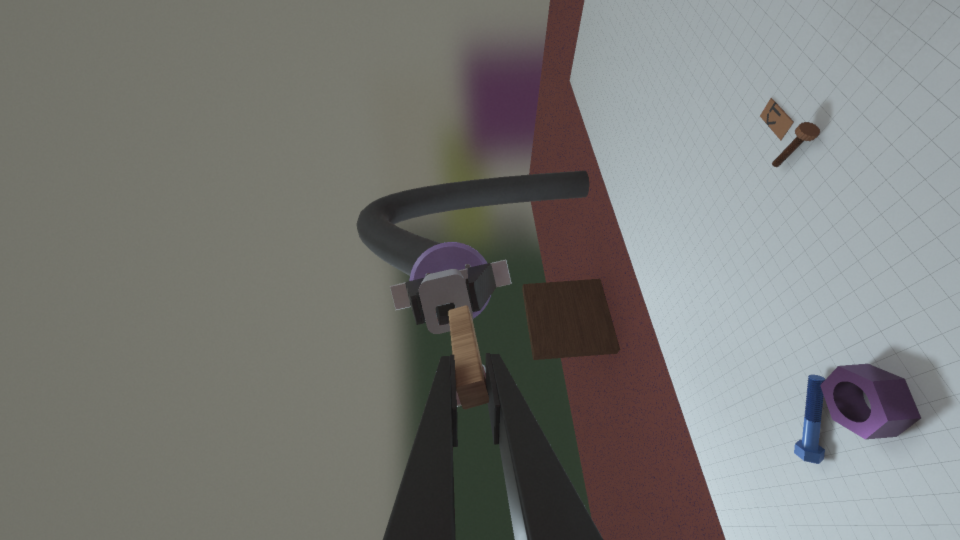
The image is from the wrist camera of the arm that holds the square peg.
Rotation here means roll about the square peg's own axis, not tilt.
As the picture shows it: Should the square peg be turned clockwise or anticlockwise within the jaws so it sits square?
clockwise
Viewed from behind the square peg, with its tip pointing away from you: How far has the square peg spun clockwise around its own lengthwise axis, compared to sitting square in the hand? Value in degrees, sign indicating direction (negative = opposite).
-15
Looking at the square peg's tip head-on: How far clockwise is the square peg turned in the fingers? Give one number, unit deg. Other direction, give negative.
+15
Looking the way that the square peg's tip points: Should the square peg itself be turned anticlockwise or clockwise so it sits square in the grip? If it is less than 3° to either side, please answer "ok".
clockwise
